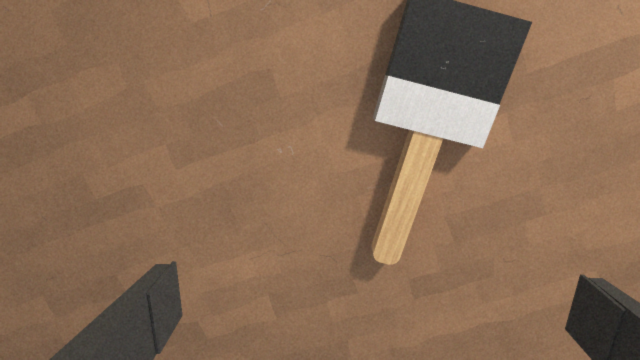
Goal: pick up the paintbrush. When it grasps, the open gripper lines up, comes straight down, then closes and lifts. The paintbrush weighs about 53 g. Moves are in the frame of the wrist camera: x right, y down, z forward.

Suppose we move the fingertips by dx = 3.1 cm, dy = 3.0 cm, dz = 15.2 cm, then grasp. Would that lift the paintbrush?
No

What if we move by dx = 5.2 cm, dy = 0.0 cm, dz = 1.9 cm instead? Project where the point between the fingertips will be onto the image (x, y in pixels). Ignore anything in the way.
[523, 276]

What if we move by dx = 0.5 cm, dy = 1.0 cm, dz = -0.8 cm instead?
[398, 345]

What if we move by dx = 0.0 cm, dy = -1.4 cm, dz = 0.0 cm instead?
[373, 245]

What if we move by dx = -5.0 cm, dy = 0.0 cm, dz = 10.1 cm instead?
[256, 236]

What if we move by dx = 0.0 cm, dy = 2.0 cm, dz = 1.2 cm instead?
[367, 348]

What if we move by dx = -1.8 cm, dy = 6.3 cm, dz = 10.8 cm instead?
[314, 345]
